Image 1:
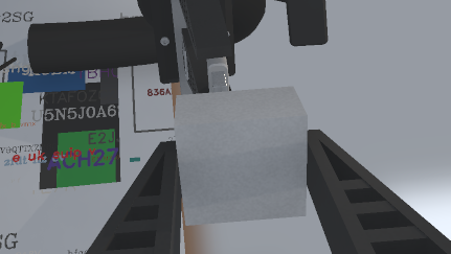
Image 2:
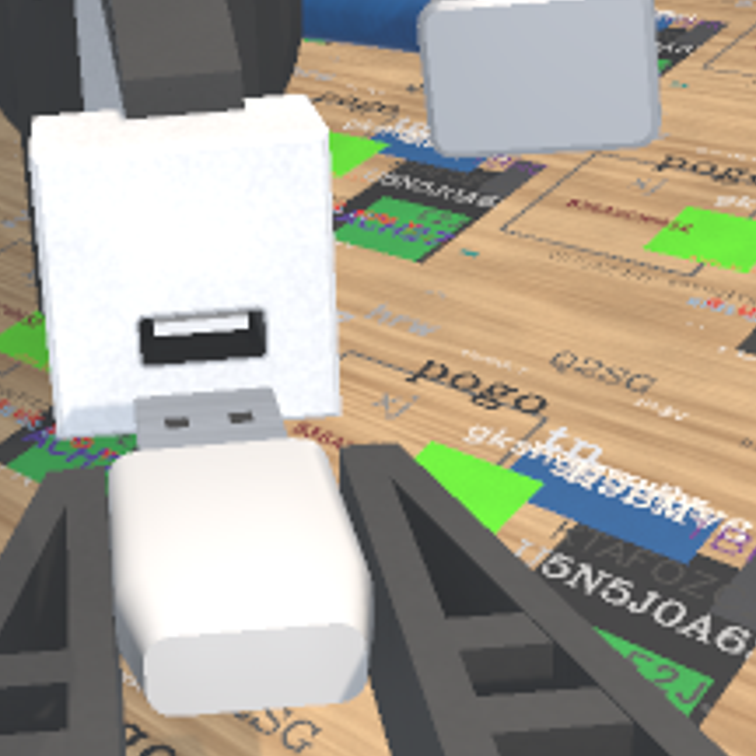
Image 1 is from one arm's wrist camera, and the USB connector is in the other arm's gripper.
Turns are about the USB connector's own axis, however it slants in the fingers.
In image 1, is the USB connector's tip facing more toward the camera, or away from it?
Toward

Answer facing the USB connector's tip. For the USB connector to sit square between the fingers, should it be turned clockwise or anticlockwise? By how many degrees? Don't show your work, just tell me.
0°
